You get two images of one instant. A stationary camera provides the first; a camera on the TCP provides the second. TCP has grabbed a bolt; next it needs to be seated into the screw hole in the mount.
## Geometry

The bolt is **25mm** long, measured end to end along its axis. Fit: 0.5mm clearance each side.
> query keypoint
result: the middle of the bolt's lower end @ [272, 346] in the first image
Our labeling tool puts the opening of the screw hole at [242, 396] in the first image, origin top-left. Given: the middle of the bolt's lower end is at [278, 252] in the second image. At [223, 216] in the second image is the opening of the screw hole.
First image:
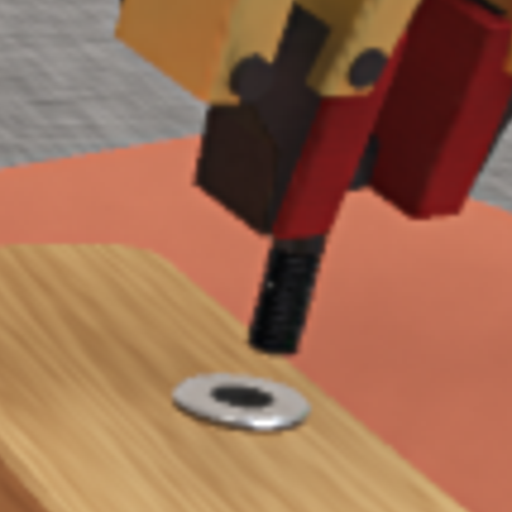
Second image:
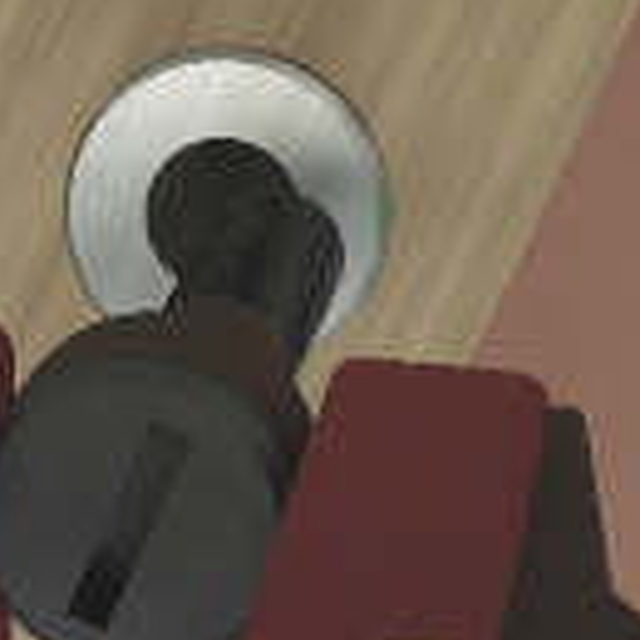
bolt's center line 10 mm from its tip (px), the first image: [293, 262]
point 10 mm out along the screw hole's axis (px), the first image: [254, 310]
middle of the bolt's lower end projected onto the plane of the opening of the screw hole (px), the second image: [303, 220]
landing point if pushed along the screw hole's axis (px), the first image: [265, 391]
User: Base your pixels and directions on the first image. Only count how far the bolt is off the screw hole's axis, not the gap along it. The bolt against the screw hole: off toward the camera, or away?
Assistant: away
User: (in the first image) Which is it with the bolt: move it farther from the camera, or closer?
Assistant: Move it closer to the camera, 2.7 mm.
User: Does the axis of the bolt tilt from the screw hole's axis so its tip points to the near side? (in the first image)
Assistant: no
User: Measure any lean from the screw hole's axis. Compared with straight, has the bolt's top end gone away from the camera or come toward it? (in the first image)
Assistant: Toward
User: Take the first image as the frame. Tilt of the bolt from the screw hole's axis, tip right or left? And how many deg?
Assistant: left, 5°
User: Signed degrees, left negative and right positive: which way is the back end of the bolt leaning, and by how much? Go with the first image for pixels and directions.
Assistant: +5°
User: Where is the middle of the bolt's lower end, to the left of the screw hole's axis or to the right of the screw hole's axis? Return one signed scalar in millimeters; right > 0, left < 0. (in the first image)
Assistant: 2.3
